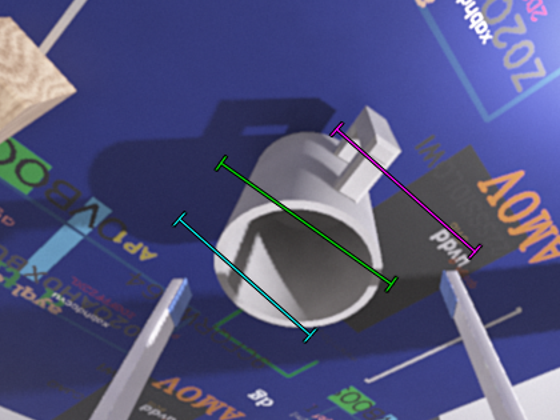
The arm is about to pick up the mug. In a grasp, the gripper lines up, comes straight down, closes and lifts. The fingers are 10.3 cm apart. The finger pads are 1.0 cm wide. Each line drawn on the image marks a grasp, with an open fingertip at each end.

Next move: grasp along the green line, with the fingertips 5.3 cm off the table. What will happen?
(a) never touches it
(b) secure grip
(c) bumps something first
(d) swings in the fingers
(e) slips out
b
